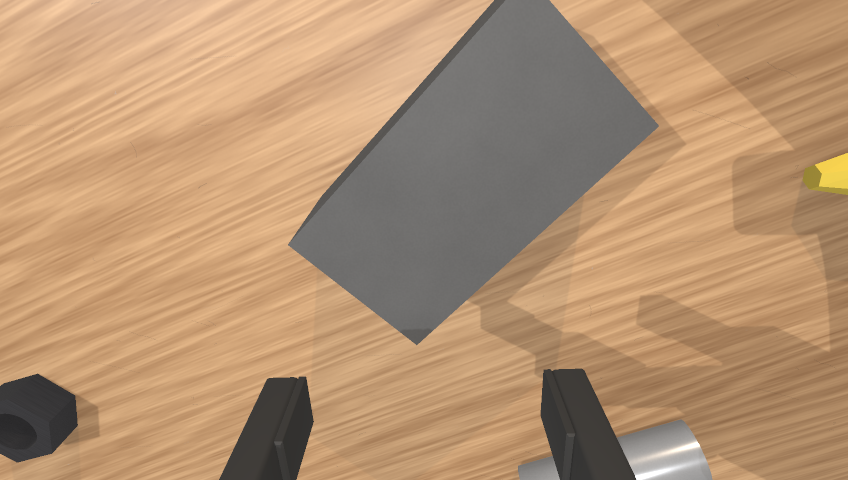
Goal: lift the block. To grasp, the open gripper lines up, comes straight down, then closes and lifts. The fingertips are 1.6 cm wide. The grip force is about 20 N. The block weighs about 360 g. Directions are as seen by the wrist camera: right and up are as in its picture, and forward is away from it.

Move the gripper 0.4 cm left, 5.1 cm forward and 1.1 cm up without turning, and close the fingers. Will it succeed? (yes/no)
no

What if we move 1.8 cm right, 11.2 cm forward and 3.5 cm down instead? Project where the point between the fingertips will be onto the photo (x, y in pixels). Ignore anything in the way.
[460, 391]

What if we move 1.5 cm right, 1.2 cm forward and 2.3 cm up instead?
[475, 305]

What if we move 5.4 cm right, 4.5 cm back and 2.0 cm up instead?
[726, 363]

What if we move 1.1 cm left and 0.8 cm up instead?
[386, 365]

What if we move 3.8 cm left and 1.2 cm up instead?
[287, 350]

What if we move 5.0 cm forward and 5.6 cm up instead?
[425, 205]

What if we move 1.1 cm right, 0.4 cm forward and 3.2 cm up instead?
[465, 278]

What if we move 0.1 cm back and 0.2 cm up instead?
[425, 389]
